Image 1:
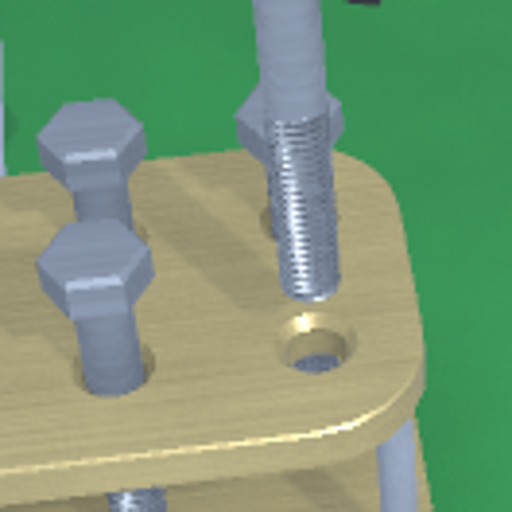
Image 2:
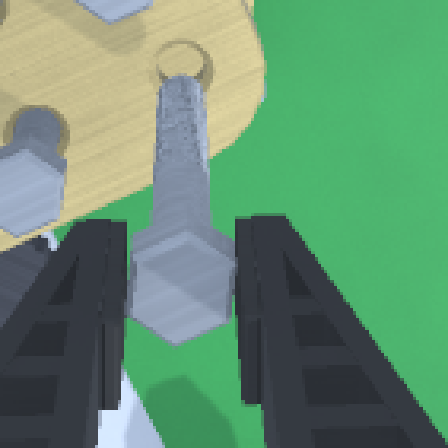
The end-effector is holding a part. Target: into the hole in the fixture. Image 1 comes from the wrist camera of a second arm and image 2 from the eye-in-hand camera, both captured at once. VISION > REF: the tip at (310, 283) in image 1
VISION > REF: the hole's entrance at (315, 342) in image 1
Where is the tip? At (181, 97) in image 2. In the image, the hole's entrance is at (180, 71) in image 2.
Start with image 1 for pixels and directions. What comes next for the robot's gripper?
It's lined up and straight, so slide it straight in.
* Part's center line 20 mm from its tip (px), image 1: (300, 162)
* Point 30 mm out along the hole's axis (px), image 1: (299, 166)
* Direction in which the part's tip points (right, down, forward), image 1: [0.05, 0.76, 0.65]
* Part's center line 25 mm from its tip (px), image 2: (181, 171)
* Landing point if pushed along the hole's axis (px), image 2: (181, 71)
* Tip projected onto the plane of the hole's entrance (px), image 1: (316, 342)
